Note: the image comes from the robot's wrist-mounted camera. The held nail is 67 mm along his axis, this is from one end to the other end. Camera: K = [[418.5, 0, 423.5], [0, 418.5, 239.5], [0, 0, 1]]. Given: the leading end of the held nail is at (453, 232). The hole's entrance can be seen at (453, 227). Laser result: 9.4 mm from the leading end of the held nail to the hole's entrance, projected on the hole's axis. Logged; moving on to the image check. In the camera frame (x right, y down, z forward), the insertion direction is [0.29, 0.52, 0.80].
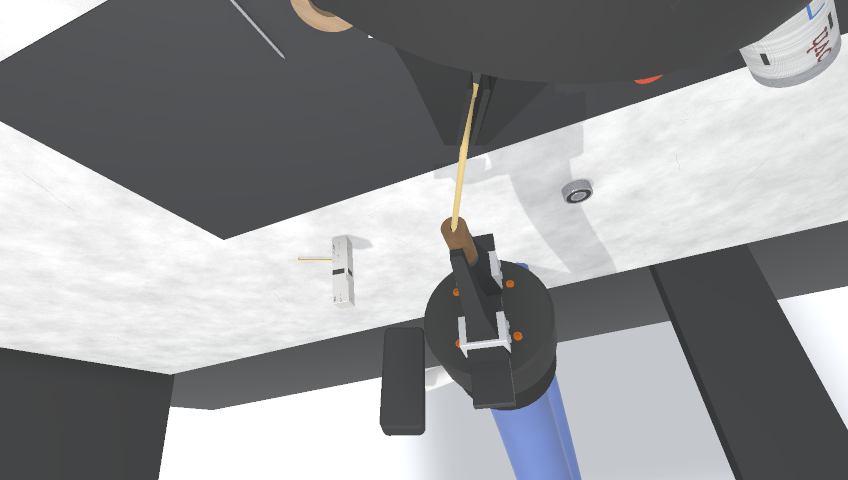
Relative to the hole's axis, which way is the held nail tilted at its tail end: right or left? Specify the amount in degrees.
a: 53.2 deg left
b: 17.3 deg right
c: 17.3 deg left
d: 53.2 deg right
b
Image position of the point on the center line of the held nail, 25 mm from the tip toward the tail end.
(458, 191)
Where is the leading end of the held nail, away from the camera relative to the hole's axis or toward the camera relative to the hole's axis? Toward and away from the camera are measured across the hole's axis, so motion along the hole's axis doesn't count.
Toward
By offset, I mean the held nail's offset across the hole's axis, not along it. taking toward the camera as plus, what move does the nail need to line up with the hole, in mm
-9.2 mm
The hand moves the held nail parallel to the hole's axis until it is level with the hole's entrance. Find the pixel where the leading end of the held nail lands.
(458, 244)
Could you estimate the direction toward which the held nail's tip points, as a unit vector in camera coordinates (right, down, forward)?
[-0.02, 0.56, 0.83]
